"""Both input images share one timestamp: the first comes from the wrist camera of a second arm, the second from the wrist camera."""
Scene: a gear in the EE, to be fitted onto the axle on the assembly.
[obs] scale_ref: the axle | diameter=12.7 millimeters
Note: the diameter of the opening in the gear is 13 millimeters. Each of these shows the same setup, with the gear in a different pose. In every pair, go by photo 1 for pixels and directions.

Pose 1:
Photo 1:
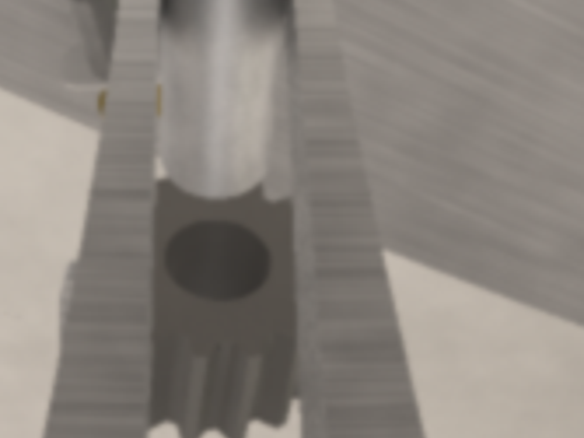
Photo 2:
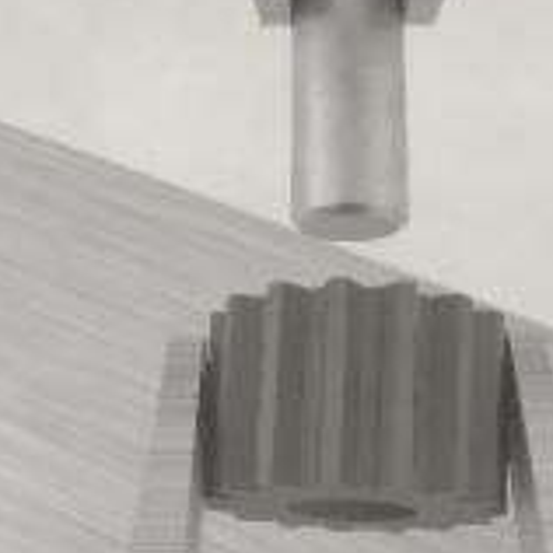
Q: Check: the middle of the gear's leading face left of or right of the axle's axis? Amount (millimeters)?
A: 1.0 mm right
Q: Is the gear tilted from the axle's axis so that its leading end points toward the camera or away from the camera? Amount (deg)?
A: 6.6° away
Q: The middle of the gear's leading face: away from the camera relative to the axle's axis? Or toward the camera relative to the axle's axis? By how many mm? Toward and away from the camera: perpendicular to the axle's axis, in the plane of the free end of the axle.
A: 5.7 mm toward
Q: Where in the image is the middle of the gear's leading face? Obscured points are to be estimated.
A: [217, 259]

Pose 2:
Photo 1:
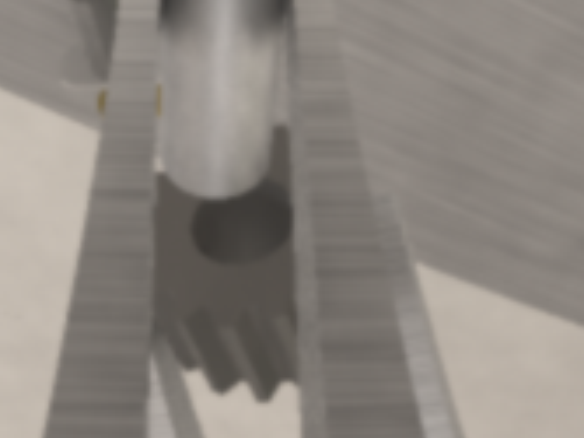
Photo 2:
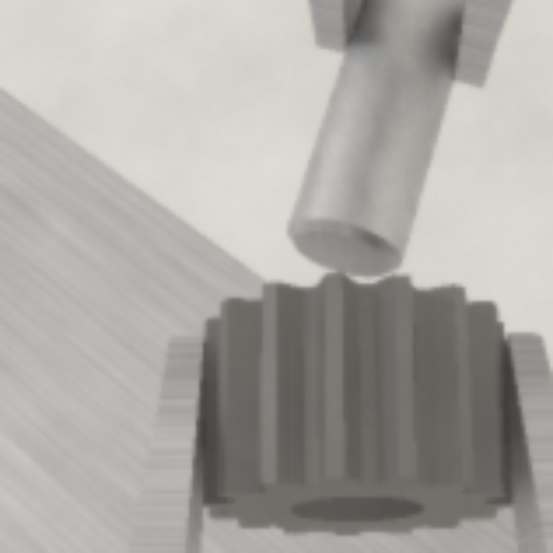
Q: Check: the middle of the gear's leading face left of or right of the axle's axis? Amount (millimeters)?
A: 3.8 mm right
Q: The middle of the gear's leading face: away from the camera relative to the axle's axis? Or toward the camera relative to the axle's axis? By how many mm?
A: 2.3 mm toward
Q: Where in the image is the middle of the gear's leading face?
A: [243, 220]

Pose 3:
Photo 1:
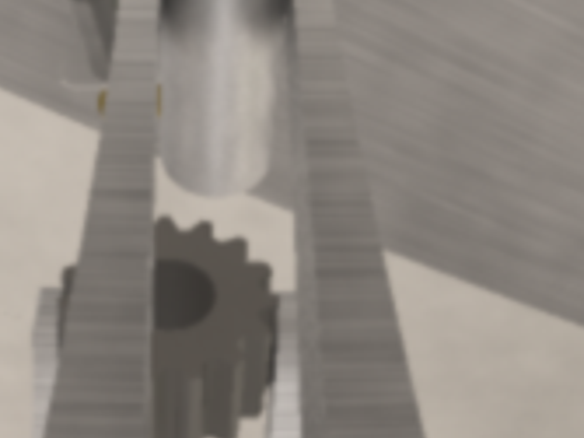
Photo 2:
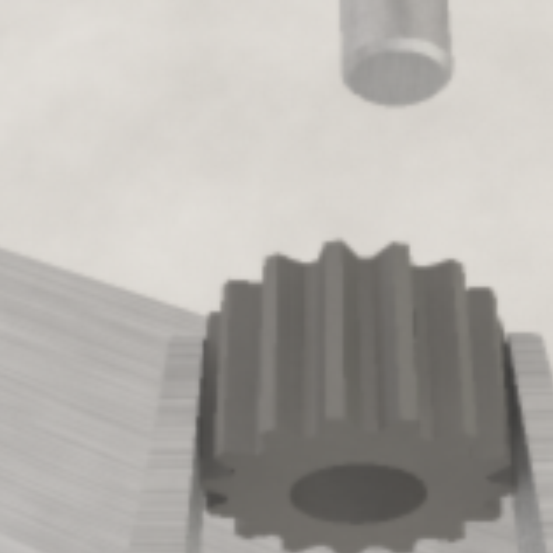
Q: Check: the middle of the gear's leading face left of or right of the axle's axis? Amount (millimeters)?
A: 5.3 mm left
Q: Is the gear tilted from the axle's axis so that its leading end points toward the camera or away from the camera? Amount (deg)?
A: 8.1° away
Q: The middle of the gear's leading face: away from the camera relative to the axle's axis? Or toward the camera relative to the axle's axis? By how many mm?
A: 1.2 mm away
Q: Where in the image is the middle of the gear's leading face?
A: [168, 293]

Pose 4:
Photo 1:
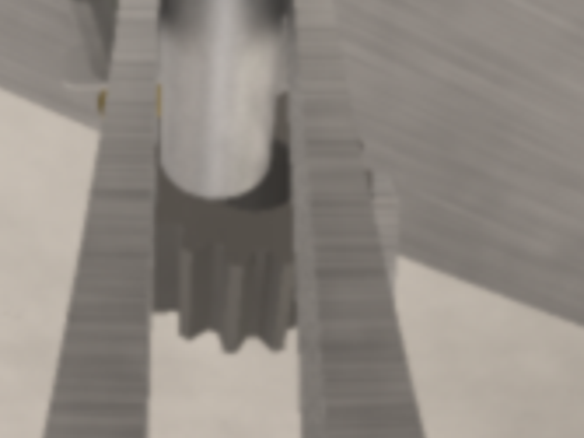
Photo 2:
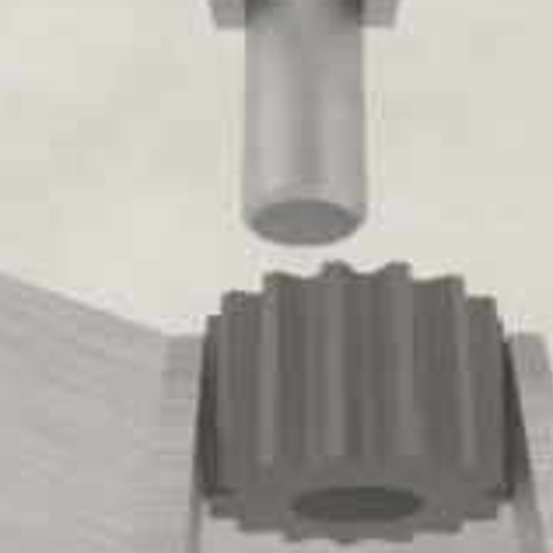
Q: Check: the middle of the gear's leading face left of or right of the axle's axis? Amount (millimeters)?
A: 4.6 mm right
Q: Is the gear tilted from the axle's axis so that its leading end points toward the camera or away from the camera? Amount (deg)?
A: 2.9° away
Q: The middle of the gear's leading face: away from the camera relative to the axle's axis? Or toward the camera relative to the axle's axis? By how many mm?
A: 5.8 mm away
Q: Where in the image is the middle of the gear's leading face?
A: [252, 171]
